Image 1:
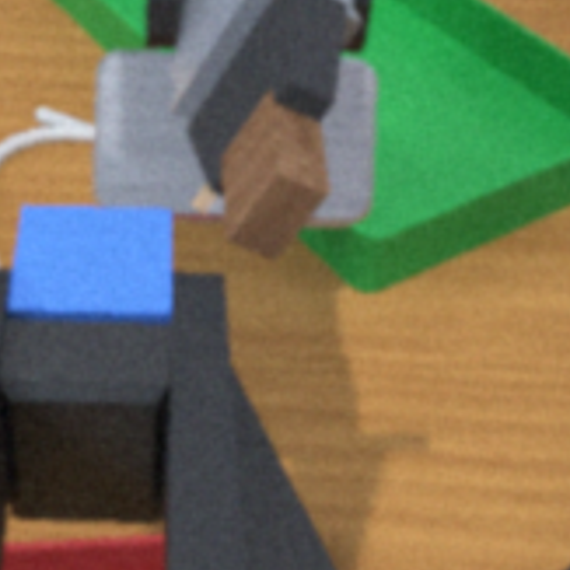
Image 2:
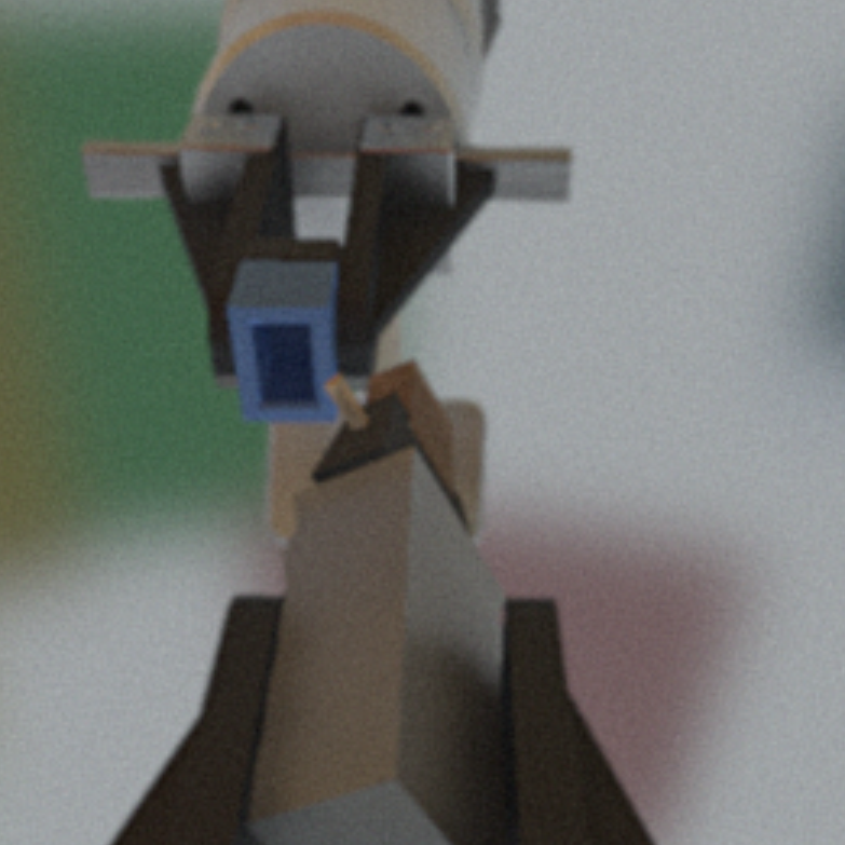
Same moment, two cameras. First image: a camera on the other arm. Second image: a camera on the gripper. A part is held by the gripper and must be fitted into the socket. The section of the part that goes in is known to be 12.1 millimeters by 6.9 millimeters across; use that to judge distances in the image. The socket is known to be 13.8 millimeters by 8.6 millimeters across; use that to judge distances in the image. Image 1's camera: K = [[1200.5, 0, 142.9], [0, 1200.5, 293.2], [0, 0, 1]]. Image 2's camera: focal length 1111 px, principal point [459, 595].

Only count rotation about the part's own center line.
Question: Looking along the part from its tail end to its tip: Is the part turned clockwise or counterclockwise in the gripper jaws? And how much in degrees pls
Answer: Counterclockwise, 26°
